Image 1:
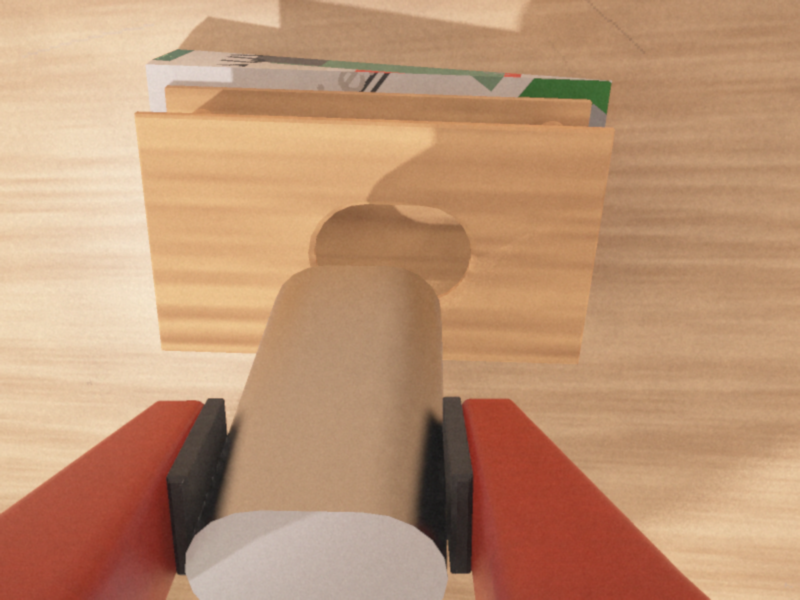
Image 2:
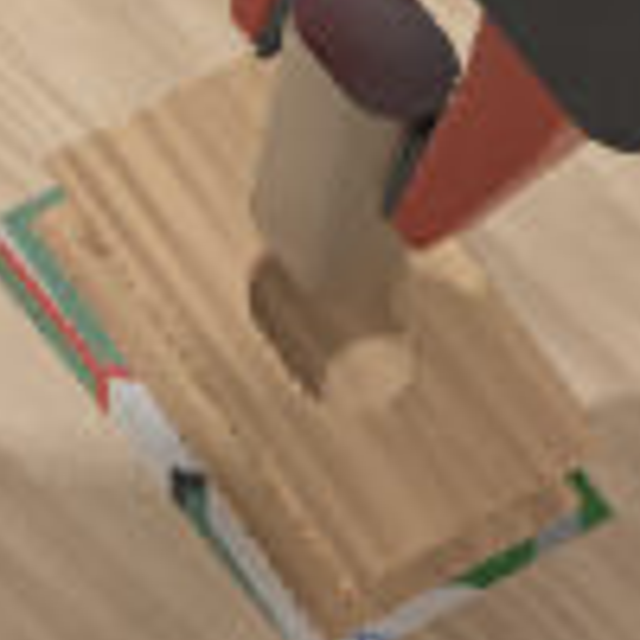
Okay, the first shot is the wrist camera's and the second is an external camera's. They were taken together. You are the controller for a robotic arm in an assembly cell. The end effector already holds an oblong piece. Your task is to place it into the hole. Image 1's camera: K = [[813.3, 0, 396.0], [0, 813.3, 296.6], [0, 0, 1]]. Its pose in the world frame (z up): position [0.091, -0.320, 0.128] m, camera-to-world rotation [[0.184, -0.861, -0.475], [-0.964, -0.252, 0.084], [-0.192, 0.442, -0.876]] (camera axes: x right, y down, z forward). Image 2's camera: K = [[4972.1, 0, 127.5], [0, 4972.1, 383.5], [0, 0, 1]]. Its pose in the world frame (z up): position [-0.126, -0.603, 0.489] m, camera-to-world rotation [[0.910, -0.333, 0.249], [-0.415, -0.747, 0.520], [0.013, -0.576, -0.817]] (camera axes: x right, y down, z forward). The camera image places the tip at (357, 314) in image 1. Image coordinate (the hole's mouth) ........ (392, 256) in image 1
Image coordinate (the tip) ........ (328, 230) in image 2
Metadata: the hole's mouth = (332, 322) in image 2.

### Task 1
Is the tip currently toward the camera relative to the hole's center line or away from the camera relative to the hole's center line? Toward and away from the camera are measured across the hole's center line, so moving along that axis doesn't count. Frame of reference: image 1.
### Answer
Away
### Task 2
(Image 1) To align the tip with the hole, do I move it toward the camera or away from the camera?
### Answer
Toward
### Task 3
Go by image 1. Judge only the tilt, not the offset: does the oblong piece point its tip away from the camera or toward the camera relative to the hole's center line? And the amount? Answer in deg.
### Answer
Toward, 1°
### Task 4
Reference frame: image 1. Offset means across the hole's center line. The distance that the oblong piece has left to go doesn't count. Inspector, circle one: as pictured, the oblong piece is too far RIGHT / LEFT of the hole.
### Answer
Left
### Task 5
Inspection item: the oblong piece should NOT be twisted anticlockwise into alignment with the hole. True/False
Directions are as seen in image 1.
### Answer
True
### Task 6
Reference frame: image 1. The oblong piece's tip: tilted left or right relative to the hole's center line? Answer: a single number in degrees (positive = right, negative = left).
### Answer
1
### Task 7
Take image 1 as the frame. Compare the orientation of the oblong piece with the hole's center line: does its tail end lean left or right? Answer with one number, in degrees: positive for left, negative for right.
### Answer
1
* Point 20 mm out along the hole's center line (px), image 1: (390, 324)
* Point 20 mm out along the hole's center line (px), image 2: (358, 242)
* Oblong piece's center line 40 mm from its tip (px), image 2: (371, 50)
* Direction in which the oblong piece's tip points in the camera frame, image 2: [-0.08, 0.45, 0.89]
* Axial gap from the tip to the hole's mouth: 16.5 mm
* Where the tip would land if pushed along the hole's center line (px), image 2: (307, 297)
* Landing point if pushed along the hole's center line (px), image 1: (363, 260)
